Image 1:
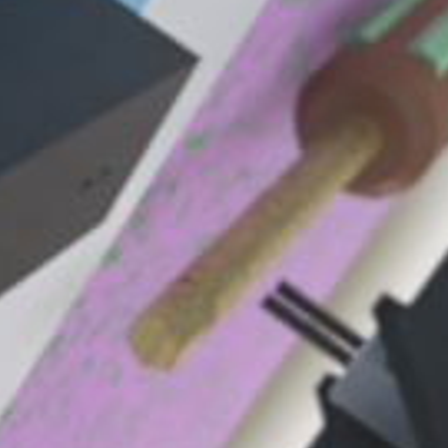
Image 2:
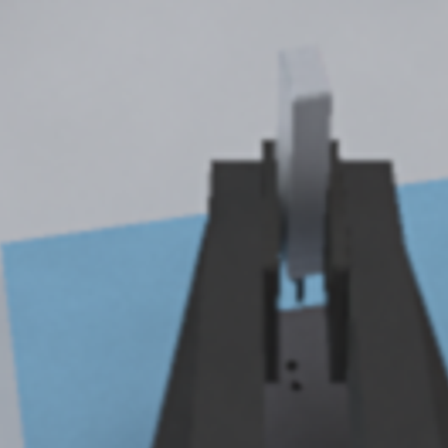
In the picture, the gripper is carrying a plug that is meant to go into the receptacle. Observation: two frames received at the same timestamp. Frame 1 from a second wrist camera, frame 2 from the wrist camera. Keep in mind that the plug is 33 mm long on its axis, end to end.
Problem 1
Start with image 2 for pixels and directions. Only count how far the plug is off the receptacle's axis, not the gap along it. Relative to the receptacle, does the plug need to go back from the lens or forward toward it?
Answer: Forward toward the lens, 2.7 mm.
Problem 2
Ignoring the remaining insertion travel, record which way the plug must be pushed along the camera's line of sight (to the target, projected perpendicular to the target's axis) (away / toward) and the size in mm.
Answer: Toward, 2.7 mm
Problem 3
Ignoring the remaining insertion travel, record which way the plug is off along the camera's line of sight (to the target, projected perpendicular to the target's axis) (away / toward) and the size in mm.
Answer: Away, 2.7 mm
